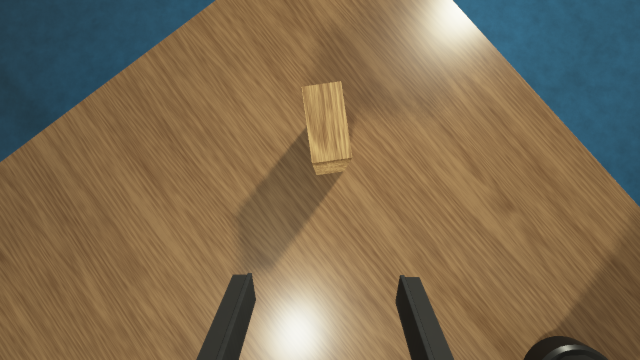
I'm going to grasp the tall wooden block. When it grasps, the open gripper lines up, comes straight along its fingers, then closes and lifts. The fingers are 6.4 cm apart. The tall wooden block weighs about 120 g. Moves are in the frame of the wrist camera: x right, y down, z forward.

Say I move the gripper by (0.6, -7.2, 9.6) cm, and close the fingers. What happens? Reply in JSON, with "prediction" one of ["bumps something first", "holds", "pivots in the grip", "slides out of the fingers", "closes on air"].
{"prediction": "holds"}

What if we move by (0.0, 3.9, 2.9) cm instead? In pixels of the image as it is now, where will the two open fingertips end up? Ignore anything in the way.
(267, 334) and (381, 336)

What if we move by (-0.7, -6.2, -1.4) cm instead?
(226, 145) and (389, 145)

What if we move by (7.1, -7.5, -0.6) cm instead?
(417, 116) and (570, 116)
